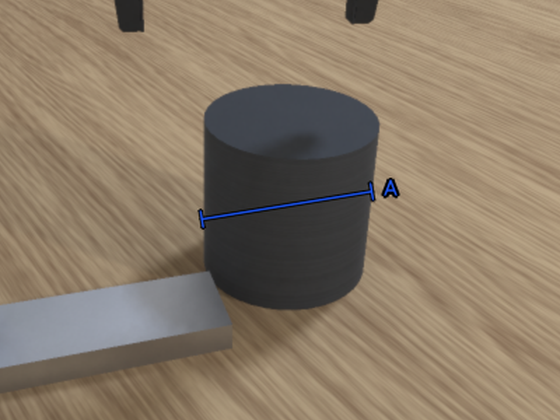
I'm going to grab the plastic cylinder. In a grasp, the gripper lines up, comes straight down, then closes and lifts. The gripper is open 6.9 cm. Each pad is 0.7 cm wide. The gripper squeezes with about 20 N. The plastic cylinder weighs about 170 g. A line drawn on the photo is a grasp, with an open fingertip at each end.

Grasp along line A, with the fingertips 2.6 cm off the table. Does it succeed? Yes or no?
Yes
